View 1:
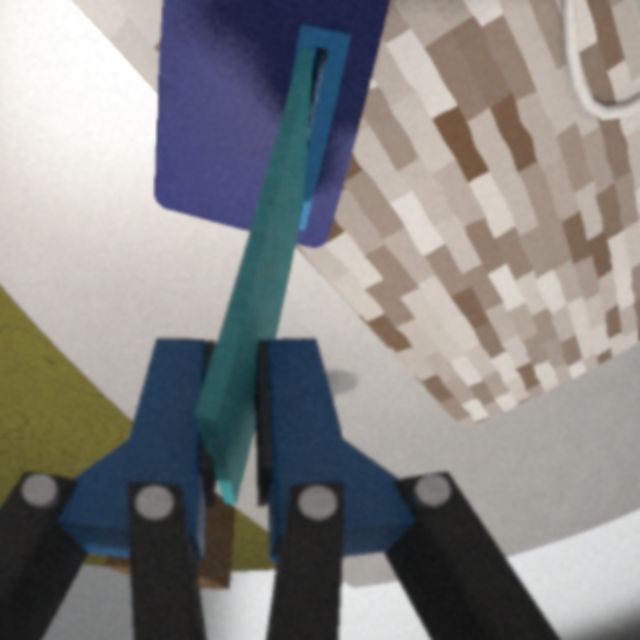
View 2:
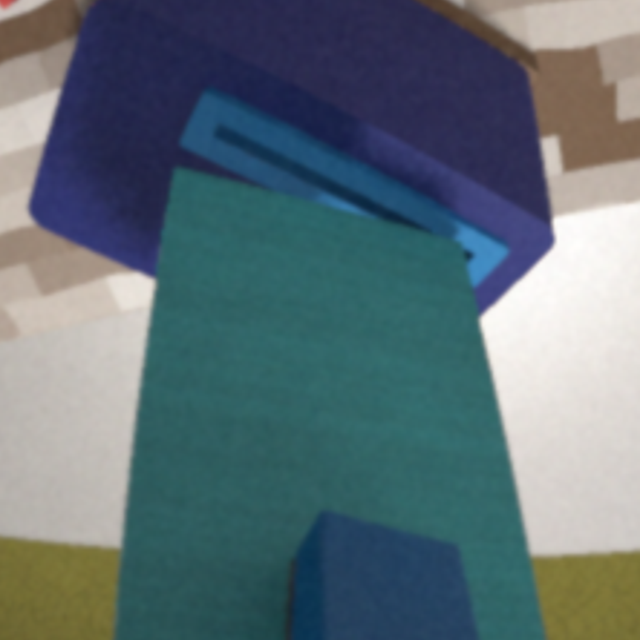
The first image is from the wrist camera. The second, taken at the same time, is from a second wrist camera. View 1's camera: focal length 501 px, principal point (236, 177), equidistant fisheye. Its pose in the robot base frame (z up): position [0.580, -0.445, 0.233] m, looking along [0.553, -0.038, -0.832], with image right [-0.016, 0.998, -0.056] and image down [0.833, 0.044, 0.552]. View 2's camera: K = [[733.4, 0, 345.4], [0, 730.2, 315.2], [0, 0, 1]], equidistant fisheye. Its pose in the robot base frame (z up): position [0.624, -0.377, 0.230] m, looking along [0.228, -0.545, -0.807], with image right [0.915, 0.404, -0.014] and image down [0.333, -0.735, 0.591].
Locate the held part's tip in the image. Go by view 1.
(303, 136)

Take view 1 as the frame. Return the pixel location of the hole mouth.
(303, 138)

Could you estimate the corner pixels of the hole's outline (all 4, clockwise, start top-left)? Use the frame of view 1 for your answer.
(316, 46), (328, 49), (292, 215), (282, 212)

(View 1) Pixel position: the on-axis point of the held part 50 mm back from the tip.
(267, 295)

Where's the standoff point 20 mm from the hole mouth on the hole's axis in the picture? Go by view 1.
(291, 175)

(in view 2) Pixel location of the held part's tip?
(324, 209)

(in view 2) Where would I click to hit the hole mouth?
(348, 196)

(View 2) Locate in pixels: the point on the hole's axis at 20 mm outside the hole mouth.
(334, 272)

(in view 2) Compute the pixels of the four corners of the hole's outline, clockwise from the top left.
(218, 124), (475, 255), (465, 264), (211, 137)

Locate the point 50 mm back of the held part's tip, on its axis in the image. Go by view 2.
(340, 469)

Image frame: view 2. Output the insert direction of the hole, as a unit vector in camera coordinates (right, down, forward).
[0.12, -0.72, 0.68]

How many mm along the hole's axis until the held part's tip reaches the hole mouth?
6.7 mm

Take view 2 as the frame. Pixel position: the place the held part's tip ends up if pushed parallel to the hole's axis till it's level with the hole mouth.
(329, 186)

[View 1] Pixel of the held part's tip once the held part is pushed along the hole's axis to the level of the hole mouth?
(306, 125)

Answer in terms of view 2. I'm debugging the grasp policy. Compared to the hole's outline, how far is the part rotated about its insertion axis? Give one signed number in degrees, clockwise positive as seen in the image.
-7°

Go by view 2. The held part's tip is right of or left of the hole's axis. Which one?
left

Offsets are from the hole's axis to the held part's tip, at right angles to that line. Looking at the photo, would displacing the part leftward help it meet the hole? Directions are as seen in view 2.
No

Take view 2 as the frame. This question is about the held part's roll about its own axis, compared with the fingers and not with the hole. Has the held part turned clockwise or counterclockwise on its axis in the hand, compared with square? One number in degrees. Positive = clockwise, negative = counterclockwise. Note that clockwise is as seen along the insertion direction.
-2

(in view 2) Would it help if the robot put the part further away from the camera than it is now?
Yes

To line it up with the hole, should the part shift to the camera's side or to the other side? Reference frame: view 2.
the other side
